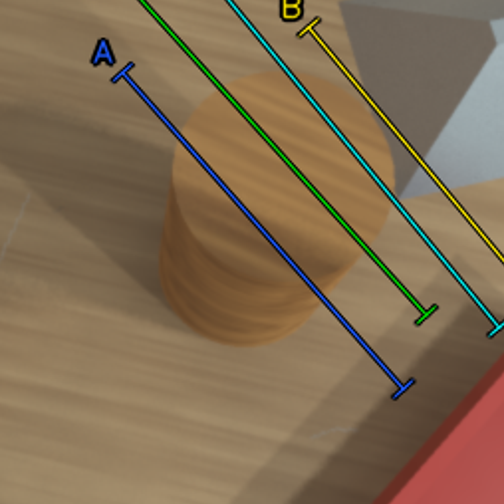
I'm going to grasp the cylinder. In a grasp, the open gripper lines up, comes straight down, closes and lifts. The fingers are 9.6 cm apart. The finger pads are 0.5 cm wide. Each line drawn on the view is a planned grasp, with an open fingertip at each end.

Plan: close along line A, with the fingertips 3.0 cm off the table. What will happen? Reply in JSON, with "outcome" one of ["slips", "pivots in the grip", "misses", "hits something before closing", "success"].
{"outcome": "success"}
